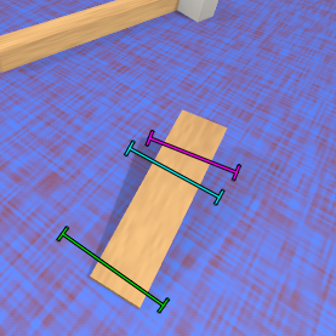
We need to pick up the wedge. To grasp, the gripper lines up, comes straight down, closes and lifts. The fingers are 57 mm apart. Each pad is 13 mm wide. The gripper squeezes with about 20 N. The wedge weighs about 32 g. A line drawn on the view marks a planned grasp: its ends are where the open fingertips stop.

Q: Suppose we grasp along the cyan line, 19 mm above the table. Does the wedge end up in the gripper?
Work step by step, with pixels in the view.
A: Open fingertips: [129, 148] and [219, 197]
Way in: clear.
The fingers overlap it by 6 mm from their tips.
Width at the pads: 27 mm
Once gripped, the pads press on it head-on.
Weight: about 32 g
Center of mass: [171, 184], 3 mm horizontally from the middle of where it's gripped
The pads can hold that.
Answer: Yes.
